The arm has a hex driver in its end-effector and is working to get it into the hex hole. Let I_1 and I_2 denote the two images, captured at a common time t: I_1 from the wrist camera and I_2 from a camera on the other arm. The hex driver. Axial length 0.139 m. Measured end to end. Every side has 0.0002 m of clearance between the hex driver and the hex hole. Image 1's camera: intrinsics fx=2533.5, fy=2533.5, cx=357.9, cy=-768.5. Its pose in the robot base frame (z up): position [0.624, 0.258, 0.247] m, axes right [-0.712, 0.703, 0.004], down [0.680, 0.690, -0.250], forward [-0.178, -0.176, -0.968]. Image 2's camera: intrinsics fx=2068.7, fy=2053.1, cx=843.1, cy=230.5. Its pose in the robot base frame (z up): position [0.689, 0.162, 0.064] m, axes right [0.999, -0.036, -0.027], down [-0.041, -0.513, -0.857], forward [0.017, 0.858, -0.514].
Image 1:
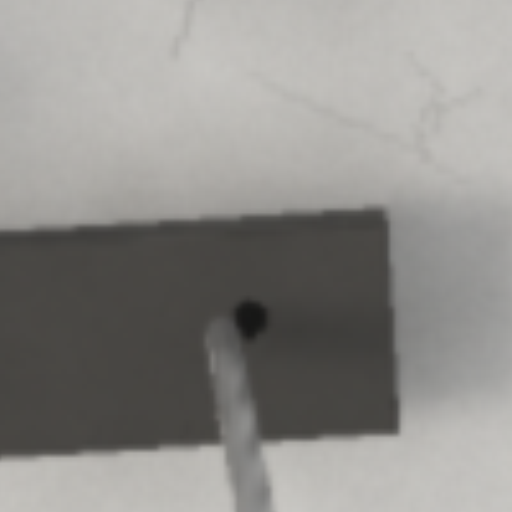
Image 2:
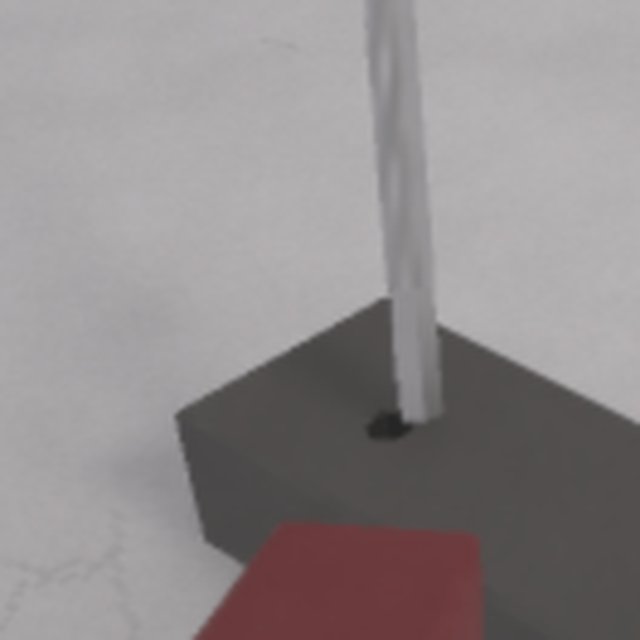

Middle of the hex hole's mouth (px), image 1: (250,319)
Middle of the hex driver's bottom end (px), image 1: (221,332)
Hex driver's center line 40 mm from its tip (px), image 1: (251,496)
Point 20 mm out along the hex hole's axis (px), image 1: (242,356)
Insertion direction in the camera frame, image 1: [0.00, 0.25, 0.97]
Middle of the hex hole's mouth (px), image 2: (389,424)
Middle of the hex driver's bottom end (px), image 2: (421,414)
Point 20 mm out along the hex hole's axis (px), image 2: (347,178)
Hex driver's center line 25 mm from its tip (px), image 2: (393,69)
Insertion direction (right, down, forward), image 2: [0.03, 0.86, 0.51]
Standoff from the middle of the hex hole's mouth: 1.7 mm
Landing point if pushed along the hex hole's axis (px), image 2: (424,433)
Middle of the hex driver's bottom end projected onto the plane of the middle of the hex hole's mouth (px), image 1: (222,329)

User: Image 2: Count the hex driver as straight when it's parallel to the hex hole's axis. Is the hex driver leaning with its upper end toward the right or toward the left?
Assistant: Its upper end is leaning toward the right.

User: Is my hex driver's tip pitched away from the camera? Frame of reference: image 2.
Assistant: No.

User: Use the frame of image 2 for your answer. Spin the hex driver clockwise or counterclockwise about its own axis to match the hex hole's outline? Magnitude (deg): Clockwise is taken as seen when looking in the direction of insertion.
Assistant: Can't tell exactly from this view: somewhere between 14° clockwise and 22° counterclockwise. I'd look again from closer, or from another side.

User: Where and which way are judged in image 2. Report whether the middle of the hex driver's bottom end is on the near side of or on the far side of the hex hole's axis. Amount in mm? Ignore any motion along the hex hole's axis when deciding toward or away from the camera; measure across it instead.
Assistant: Near side, 1.9 mm

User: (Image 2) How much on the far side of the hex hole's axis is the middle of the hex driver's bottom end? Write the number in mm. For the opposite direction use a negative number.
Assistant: -1.9

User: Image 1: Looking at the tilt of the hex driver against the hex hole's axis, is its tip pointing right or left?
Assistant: Left

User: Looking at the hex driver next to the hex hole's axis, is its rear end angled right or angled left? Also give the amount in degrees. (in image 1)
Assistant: Right, 6°
